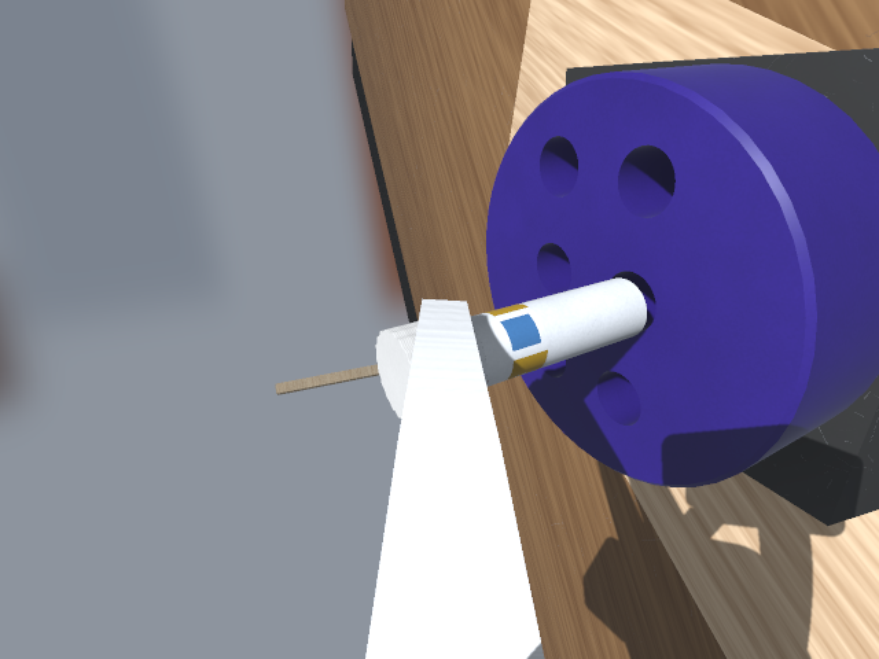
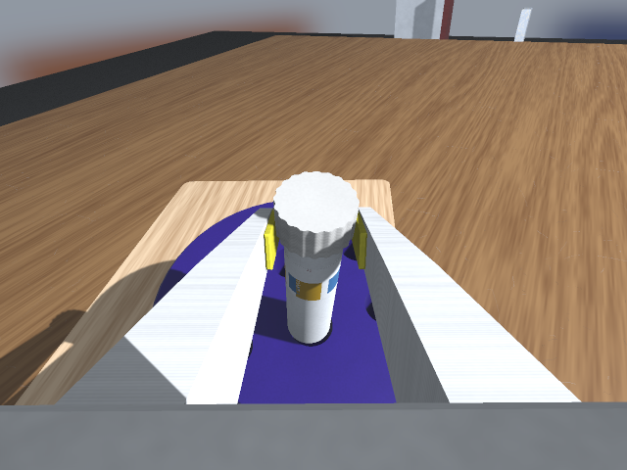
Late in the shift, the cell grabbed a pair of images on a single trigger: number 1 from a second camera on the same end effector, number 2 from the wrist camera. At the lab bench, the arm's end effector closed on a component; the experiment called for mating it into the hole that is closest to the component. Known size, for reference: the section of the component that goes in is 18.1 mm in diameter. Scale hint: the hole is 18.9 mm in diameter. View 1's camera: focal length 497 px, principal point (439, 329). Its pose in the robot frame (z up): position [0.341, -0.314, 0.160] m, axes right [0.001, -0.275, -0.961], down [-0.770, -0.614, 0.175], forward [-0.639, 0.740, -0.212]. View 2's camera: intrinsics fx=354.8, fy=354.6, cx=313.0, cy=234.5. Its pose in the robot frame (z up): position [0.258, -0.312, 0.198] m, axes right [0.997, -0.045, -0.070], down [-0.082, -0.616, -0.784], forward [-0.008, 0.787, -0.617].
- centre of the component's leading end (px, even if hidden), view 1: (624, 307)
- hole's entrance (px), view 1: (629, 302)
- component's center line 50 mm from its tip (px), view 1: (484, 349)
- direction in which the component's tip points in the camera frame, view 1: [0.87, -0.24, 0.43]
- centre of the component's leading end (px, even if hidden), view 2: (308, 323)
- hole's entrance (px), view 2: (311, 325)
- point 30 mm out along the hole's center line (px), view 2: (309, 289)
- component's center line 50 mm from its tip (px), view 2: (313, 255)
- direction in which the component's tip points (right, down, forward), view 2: [-0.04, 0.63, 0.78]
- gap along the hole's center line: 2 mm
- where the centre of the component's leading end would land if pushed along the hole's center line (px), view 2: (308, 326)
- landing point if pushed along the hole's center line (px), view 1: (629, 305)
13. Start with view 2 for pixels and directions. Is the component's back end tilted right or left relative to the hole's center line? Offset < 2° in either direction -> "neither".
right
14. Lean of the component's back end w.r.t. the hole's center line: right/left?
right
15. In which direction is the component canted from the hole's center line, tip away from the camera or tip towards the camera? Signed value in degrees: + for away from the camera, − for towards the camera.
1
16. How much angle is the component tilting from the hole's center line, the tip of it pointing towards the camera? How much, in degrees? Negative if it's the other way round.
-1
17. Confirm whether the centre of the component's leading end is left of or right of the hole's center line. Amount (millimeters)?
left, 1 mm
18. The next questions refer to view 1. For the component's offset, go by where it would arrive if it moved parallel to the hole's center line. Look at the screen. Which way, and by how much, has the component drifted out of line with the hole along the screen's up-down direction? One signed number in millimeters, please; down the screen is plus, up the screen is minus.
+1 mm
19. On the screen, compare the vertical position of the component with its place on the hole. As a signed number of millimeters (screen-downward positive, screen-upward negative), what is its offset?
+1 mm
